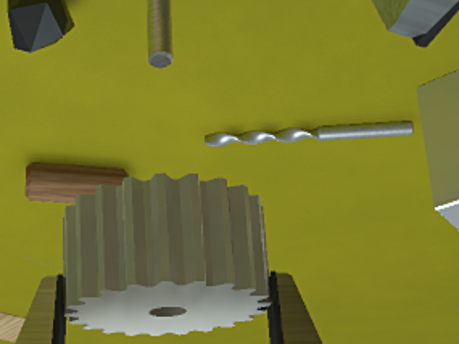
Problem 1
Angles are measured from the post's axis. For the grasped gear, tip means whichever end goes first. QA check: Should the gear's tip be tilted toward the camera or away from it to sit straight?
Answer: The tip should be tilted 5.2° away from the camera.

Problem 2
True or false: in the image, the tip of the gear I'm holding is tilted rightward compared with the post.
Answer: False

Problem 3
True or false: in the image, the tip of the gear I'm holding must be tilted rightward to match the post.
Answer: True

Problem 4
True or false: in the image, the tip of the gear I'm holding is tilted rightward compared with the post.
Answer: False

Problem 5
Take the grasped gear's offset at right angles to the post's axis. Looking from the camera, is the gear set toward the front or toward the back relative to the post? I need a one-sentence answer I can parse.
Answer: It is set toward the front.
